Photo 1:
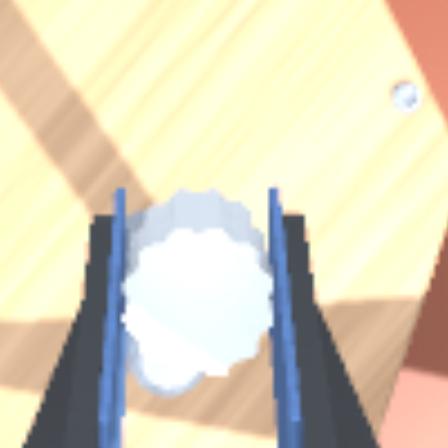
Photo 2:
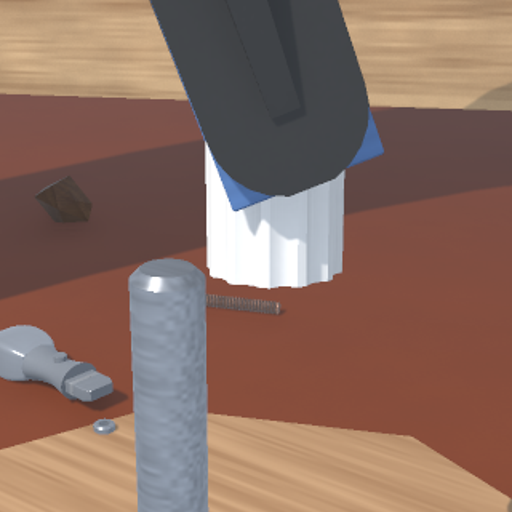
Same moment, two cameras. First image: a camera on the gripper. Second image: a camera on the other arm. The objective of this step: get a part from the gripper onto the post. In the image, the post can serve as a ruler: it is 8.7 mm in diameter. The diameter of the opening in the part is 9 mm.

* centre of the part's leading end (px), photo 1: (198, 254)
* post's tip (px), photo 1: (169, 360)
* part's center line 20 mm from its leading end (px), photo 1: (198, 299)
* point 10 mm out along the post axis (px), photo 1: (175, 387)
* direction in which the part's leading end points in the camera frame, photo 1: [-0.02, -0.07, 1.00]
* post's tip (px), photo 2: (166, 268)
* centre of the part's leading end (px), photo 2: (274, 268)
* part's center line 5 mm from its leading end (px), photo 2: (274, 224)
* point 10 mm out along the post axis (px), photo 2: (164, 182)
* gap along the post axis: 0.6 mm
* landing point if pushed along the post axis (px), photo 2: (274, 273)
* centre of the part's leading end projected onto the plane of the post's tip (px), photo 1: (197, 253)
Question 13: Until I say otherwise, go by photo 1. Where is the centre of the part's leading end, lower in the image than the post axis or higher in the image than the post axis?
higher
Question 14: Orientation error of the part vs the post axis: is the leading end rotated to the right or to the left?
right
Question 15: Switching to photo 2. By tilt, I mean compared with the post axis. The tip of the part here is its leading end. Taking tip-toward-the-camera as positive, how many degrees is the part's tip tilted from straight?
4 degrees
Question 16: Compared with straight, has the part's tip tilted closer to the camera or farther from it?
Closer to the camera.
